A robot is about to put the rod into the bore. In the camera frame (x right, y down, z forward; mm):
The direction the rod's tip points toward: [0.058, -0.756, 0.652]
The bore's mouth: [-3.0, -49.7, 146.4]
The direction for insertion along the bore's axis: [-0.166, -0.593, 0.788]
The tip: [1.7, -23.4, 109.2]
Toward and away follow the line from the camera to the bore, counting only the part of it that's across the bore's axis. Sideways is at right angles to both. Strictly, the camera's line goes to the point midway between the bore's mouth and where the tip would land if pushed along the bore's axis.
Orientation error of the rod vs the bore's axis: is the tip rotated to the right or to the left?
right
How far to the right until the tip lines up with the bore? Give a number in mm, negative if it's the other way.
2
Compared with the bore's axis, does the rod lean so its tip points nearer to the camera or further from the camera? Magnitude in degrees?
nearer, 7°
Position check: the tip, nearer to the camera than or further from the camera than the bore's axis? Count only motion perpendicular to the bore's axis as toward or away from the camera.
nearer
